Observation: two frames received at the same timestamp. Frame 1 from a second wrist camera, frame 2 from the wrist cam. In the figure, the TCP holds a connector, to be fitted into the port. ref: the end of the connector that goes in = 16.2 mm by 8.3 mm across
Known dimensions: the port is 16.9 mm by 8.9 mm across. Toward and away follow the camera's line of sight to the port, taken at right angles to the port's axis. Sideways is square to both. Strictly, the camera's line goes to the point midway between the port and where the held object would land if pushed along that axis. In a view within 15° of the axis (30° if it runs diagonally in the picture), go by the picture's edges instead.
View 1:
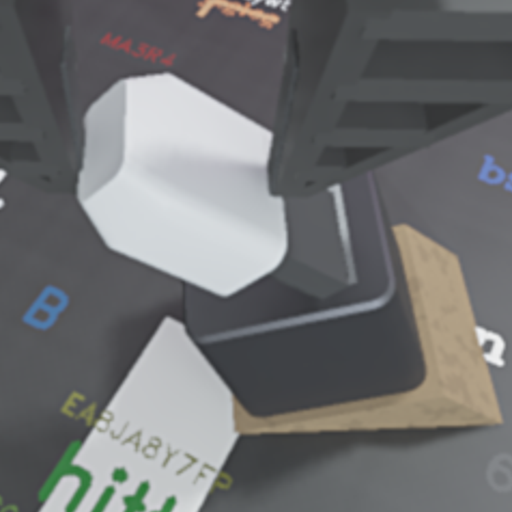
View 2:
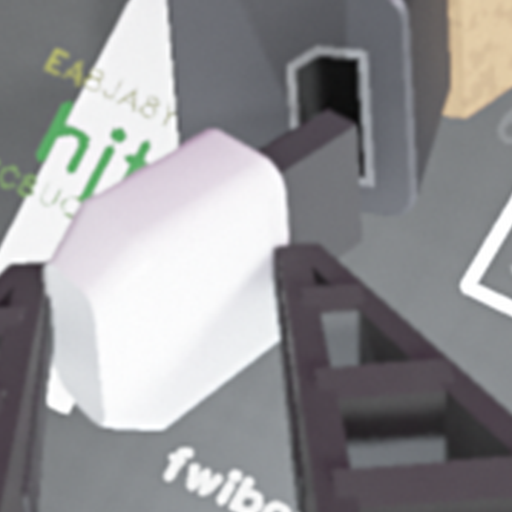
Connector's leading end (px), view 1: [321, 249]
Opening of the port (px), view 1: [313, 239]
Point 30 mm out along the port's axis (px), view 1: [256, 117]
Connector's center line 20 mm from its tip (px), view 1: [224, 200]
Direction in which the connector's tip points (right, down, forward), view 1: [0.77, 0.39, 0.51]
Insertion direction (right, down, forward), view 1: [0.37, 0.61, 0.71]
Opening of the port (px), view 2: [329, 114]
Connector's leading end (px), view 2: [337, 169]
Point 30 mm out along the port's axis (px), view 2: [259, 258]
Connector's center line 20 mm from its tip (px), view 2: [221, 246]
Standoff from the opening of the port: 4 mm
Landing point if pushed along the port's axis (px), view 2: [344, 152]
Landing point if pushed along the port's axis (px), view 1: [328, 263]

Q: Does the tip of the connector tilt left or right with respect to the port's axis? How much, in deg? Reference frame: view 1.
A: Right, 28 deg

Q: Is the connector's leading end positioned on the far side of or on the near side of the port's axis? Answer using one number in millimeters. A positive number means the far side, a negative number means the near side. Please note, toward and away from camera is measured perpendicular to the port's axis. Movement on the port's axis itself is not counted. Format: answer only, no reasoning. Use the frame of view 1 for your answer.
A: -5

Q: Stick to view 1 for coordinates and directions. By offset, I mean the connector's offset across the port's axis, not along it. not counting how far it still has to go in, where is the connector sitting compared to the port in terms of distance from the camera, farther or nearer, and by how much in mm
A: nearer, 5 mm

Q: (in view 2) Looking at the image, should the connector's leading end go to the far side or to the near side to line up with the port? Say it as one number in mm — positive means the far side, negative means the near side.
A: -4

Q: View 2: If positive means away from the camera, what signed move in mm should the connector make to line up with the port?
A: -4 mm
